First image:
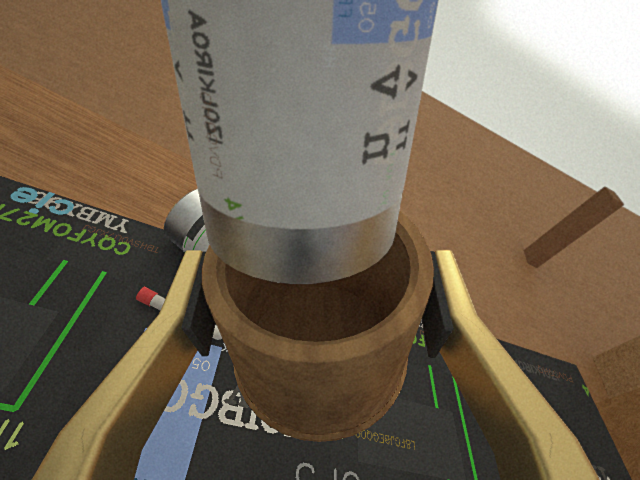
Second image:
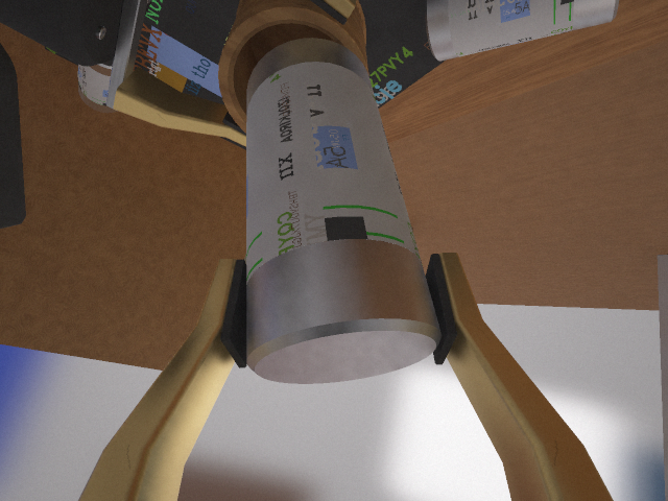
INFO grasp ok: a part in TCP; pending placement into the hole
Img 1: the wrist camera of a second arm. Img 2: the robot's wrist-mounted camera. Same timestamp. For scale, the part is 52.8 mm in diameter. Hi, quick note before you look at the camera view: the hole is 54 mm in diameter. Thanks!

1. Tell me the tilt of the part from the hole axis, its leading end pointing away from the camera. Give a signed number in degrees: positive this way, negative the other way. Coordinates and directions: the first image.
-10

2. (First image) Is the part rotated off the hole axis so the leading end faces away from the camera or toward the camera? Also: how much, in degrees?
10° toward

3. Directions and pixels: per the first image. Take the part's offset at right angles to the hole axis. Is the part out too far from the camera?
Yes

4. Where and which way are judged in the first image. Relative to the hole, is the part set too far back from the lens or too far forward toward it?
Too far back from the lens, 5.5 mm.

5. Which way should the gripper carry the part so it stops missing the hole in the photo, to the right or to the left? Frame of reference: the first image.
It should carry it to the right.

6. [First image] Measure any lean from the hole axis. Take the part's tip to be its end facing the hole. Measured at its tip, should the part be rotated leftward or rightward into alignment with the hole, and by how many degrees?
Rightward, 3°

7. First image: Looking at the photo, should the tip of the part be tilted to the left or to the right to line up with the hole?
To the right.
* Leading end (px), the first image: (302, 226)
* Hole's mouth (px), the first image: (317, 253)
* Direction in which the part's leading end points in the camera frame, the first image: [-0.03, 0.81, 0.58]
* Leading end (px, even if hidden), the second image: (309, 97)
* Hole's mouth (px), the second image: (294, 92)
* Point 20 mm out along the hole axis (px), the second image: (291, 117)
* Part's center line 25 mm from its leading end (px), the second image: (315, 137)
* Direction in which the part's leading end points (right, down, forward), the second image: [-0.12, -0.85, 0.51]
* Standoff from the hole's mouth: 5.9 mm
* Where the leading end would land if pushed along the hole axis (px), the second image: (310, 90)
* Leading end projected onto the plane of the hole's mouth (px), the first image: (303, 240)

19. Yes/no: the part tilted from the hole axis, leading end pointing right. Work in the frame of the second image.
No

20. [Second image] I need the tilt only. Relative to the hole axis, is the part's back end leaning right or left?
Right
